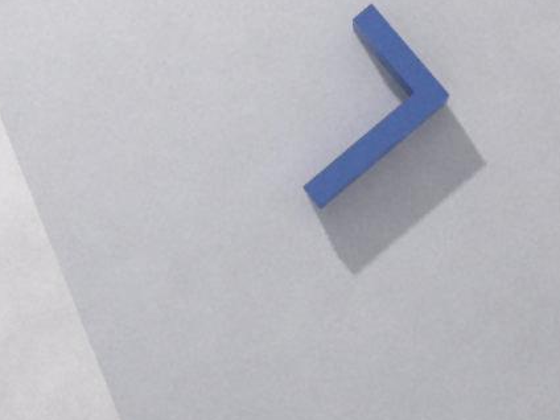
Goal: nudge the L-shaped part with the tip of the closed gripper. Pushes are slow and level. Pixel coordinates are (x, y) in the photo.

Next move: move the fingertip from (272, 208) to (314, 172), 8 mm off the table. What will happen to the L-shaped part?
It slides along with almost no turn.
